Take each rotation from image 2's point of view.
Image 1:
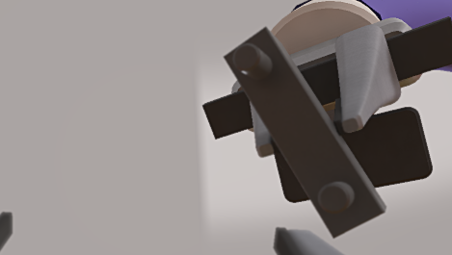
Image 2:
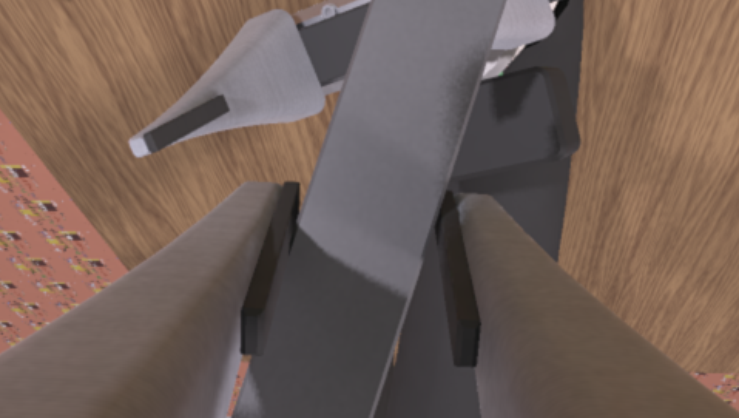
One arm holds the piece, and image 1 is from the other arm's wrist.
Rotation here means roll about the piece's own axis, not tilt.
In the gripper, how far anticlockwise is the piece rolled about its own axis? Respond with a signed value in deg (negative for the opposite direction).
-15
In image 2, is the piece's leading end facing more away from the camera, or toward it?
away
